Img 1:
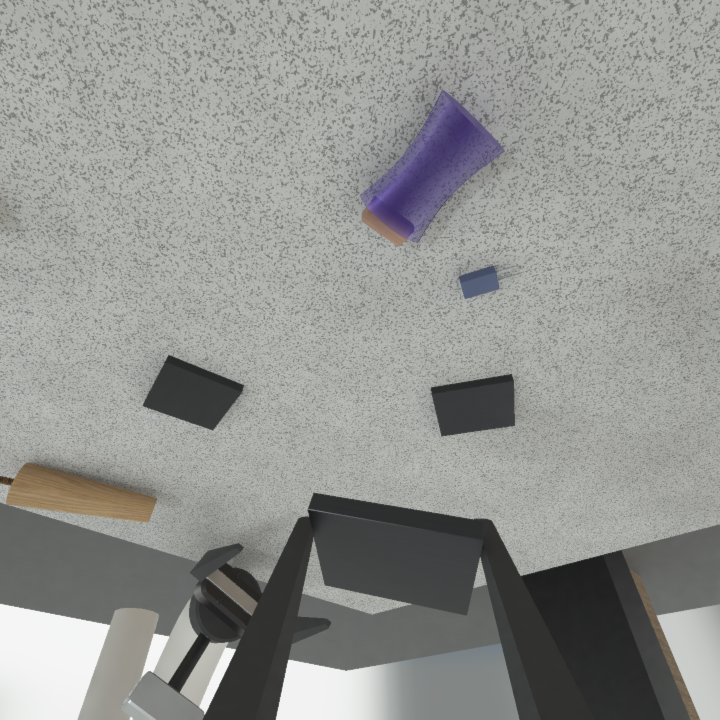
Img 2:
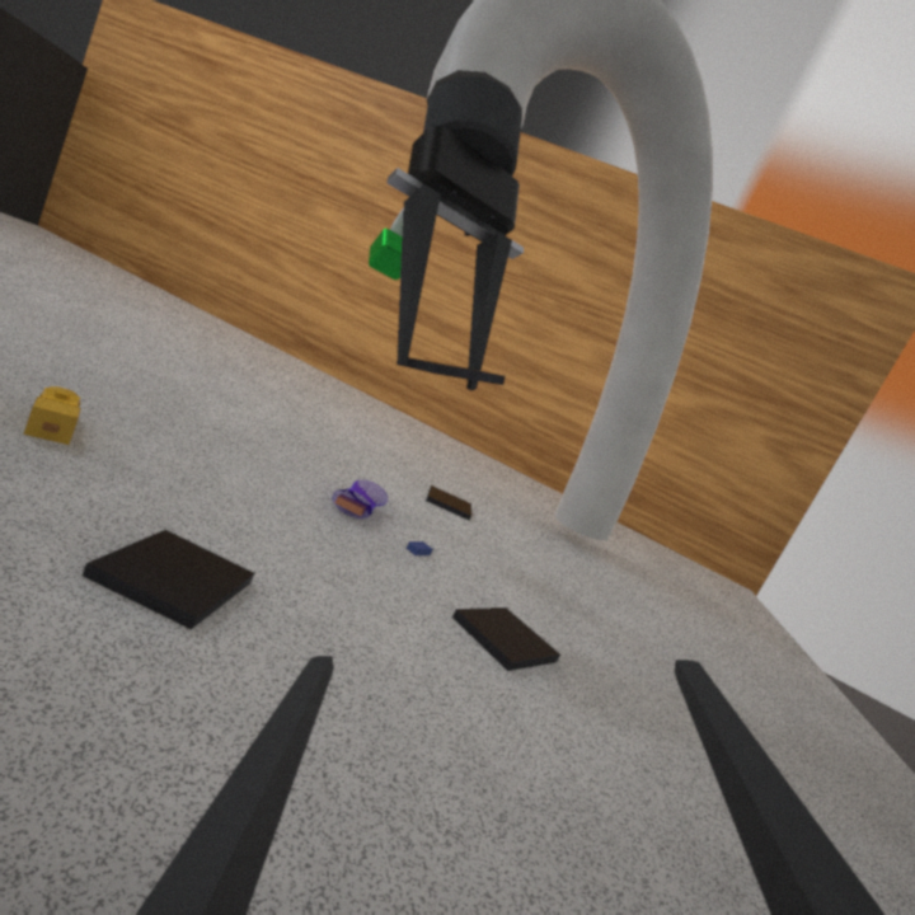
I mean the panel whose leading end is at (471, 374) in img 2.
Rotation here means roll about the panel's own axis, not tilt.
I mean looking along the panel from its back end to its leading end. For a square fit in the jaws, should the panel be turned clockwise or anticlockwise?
anticlockwise
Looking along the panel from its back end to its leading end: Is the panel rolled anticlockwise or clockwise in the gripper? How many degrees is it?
10° clockwise
